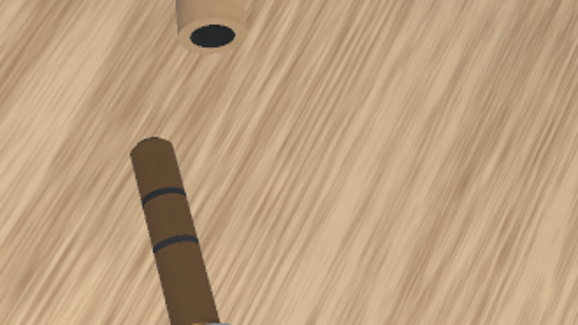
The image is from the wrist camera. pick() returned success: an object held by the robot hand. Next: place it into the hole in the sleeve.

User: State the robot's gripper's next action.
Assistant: Tilt the object's back end 10° to the left and 10° further from the camera, pivoting on its tip. Move the object 10.1 mm to the right and 2.6 mm nearer to the camera. Then push it straight in.
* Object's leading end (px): [150, 145]
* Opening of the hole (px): [212, 36]
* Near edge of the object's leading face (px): [148, 137]
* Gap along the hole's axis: 15.7 mm
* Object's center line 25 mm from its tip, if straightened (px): [158, 316]
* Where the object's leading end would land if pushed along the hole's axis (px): [145, 48]
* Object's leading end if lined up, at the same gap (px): [220, 135]
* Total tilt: 14°
